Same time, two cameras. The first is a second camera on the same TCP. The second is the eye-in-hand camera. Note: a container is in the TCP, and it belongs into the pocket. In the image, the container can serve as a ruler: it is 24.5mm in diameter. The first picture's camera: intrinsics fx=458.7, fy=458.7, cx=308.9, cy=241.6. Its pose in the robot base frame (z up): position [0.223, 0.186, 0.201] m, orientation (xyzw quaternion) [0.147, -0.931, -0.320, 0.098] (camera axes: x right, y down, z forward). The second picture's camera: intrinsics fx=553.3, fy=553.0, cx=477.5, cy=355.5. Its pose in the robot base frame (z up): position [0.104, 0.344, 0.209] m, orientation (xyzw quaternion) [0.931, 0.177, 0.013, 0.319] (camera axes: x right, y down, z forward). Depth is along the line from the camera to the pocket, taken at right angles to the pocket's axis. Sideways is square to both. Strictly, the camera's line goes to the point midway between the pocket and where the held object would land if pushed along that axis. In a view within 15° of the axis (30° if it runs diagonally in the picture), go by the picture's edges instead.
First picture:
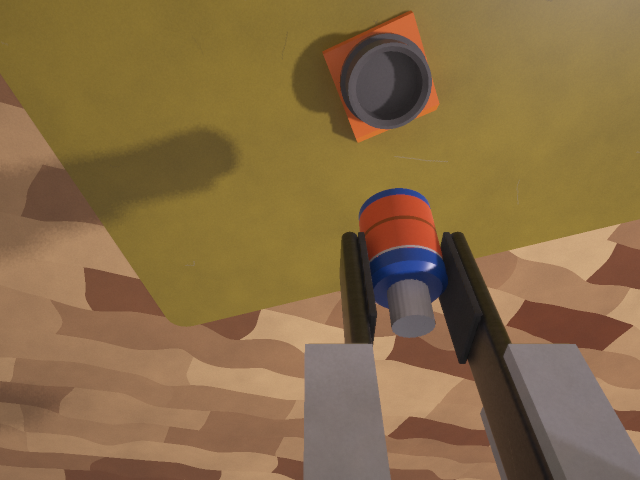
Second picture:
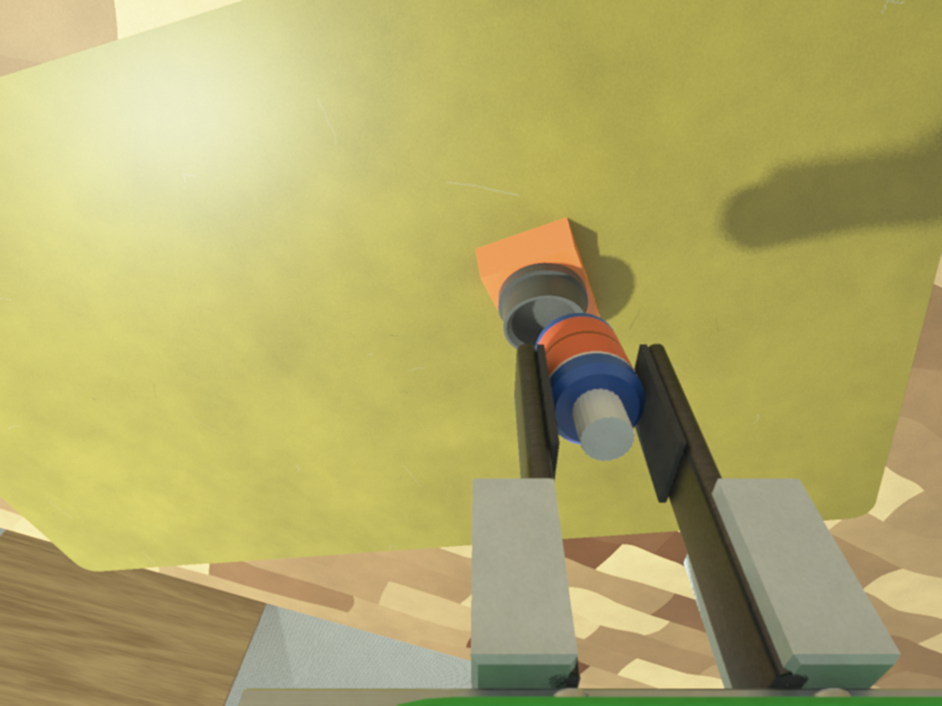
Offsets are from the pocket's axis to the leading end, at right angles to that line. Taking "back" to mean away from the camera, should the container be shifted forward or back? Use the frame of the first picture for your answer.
forward
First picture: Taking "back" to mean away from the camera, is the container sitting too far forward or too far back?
too far back
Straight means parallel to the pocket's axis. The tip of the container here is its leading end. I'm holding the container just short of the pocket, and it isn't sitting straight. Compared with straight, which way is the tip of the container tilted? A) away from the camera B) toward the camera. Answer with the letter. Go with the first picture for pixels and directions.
B
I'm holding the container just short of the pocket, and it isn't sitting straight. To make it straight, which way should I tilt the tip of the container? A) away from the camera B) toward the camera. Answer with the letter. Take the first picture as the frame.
A
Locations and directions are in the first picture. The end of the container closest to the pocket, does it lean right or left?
It leans right.
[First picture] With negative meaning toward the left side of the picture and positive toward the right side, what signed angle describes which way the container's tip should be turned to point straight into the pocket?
-11.0°
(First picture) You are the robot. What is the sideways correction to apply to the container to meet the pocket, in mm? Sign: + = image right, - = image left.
+21 mm
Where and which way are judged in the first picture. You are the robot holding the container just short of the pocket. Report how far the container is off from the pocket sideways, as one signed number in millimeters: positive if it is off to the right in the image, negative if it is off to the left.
-21 mm
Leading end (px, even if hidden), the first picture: (393, 210)
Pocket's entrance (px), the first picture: (389, 87)
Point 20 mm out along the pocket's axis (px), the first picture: (399, 98)
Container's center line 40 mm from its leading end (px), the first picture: (410, 307)
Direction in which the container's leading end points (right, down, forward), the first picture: [0.00, -0.75, 0.66]
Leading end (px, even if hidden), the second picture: (575, 347)
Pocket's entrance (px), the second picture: (544, 327)
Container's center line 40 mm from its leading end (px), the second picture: (601, 423)
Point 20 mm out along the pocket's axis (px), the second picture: (548, 364)
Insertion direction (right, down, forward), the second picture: [0.02, -0.73, 0.69]
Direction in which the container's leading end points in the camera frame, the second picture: [0.00, -0.46, 0.89]
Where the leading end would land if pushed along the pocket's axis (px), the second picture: (562, 260)
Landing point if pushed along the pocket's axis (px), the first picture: (375, 167)
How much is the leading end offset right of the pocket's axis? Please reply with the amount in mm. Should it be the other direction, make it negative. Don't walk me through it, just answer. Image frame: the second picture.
9
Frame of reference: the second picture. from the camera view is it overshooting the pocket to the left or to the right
to the right
